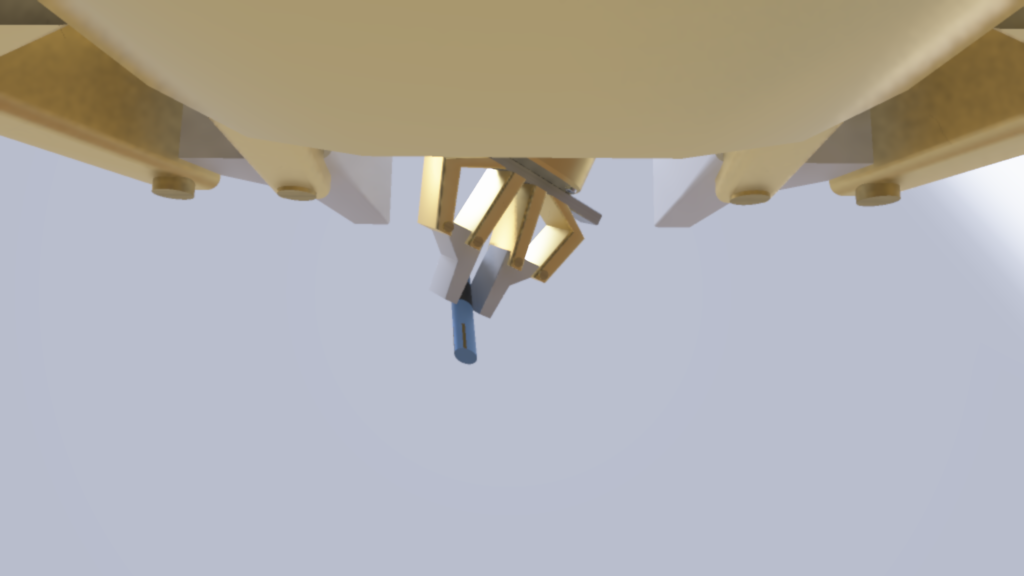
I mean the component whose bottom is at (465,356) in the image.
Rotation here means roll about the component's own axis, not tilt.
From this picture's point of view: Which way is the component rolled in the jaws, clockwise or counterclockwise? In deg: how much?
Clockwise, 24°

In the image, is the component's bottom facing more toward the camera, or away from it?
Toward
